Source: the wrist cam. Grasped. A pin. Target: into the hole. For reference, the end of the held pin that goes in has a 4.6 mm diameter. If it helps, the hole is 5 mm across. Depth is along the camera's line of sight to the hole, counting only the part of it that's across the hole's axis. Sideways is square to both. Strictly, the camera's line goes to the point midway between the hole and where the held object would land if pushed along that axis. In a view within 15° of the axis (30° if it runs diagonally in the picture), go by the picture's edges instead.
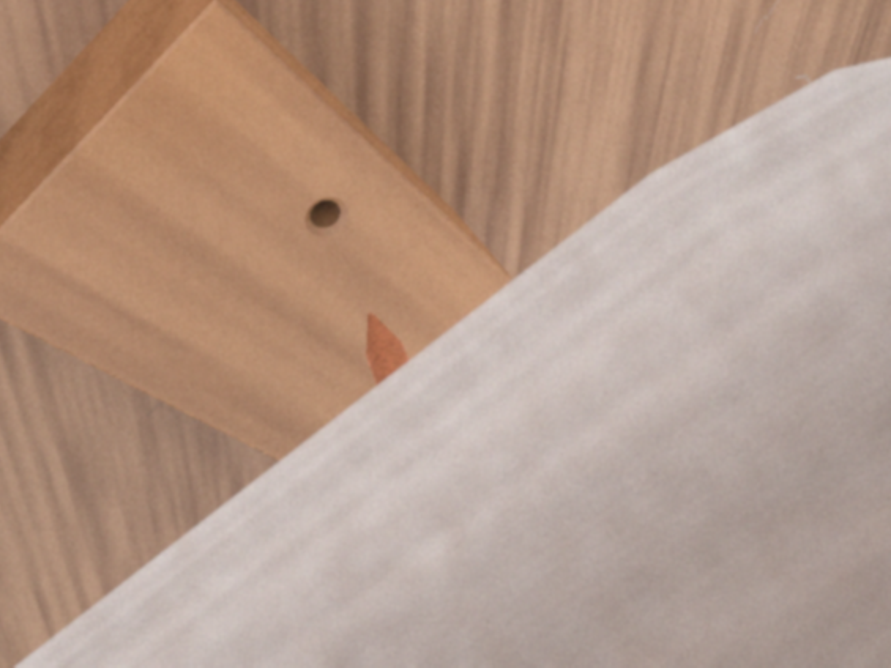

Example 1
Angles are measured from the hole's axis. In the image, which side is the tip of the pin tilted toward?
Right

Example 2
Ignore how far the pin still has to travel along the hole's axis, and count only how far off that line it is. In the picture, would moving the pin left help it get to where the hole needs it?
No

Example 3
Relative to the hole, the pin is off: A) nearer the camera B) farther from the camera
A
